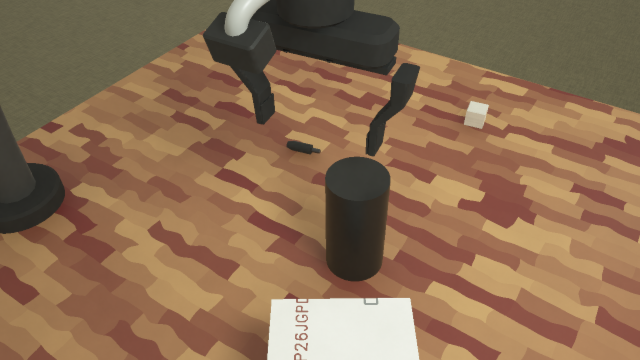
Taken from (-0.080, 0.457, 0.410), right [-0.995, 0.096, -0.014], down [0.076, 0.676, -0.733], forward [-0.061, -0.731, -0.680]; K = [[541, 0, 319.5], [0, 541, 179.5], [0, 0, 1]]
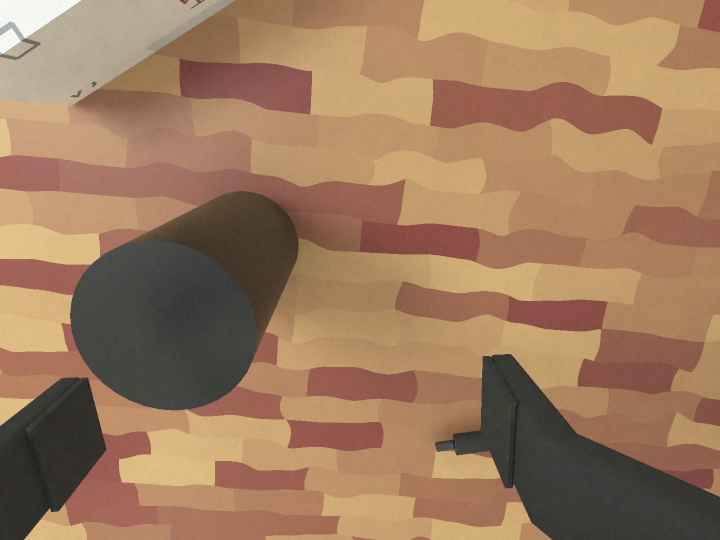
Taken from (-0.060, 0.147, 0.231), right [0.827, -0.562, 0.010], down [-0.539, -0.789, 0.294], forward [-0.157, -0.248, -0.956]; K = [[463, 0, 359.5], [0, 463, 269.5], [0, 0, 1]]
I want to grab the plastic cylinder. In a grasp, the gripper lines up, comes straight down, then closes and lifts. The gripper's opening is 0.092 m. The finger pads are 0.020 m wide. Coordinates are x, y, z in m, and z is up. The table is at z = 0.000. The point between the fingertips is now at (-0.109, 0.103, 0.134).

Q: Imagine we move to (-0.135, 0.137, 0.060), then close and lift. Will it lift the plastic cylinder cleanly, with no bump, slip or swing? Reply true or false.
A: true

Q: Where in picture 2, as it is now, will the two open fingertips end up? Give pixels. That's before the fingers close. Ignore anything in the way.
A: (89, 270) and (328, 257)

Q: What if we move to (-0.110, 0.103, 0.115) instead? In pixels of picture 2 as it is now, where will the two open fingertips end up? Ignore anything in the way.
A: (133, 374) and (460, 356)

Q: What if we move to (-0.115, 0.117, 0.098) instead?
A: (116, 322) and (413, 306)
